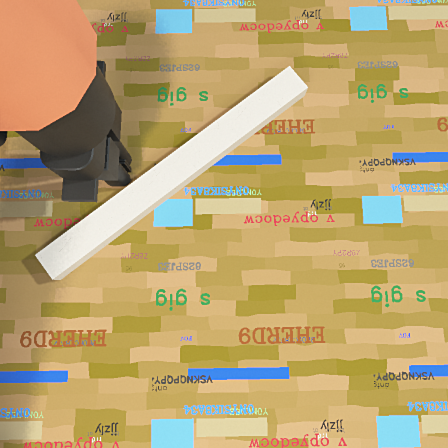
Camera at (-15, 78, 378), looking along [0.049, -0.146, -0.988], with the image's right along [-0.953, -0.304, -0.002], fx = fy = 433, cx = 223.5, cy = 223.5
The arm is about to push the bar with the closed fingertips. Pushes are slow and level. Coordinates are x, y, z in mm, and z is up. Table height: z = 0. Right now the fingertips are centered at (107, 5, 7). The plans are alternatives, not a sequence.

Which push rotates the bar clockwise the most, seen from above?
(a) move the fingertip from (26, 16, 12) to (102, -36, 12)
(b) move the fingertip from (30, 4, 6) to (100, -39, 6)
(a)

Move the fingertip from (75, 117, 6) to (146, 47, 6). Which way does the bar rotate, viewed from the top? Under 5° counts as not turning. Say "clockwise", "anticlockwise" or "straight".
clockwise

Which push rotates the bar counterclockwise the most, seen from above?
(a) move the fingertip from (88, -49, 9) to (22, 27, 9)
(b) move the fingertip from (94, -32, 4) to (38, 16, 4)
(b)
